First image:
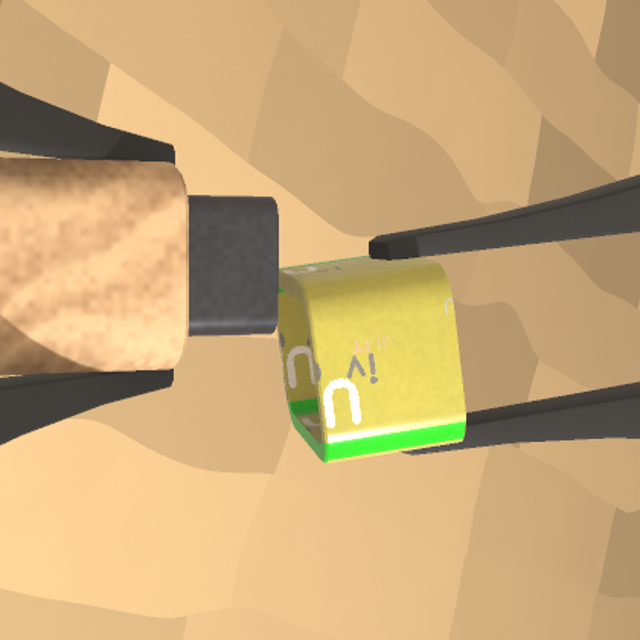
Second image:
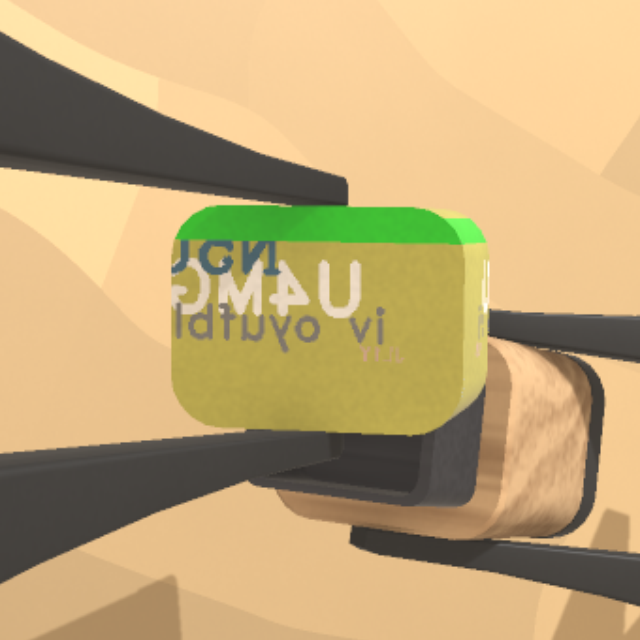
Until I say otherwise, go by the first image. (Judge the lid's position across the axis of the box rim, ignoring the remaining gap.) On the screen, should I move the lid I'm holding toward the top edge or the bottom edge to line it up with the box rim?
top

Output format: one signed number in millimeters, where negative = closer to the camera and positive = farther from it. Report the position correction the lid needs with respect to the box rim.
3.1

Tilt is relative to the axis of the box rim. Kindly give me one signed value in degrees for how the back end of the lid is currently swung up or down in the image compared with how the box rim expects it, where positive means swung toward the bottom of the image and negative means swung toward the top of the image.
-7°

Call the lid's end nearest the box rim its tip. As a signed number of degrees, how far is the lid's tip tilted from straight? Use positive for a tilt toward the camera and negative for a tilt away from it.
-16°
